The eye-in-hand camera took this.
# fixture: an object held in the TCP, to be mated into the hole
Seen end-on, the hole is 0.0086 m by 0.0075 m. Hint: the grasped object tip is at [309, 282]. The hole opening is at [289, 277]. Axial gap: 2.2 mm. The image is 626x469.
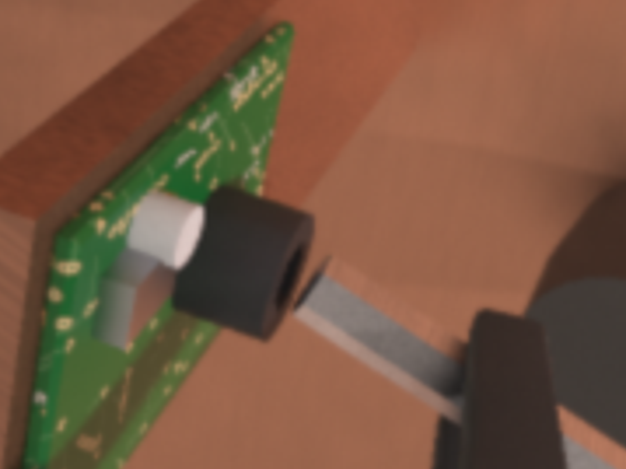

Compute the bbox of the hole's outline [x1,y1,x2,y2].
[275, 242, 302, 313]

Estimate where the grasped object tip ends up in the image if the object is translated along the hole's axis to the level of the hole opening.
[290, 275]

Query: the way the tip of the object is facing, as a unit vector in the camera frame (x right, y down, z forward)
[-0.81, -0.57, -0.11]

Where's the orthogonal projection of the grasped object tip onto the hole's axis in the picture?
[308, 284]

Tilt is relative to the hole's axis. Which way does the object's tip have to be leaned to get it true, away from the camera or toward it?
Away

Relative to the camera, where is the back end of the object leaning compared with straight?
Away from the camera

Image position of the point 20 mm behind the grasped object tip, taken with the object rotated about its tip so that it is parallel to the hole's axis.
[482, 343]

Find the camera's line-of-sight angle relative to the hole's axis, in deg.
79.5 degrees

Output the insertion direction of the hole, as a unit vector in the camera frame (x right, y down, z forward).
[-0.95, -0.31, 0.08]

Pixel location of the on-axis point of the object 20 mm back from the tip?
[459, 382]
